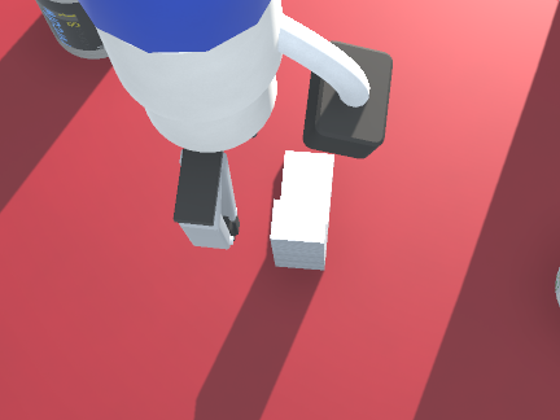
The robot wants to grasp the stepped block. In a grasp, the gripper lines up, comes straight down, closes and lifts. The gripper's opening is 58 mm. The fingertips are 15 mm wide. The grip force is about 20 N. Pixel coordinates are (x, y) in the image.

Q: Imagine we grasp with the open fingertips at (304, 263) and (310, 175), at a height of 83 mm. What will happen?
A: The fingers miss it, and close on air.
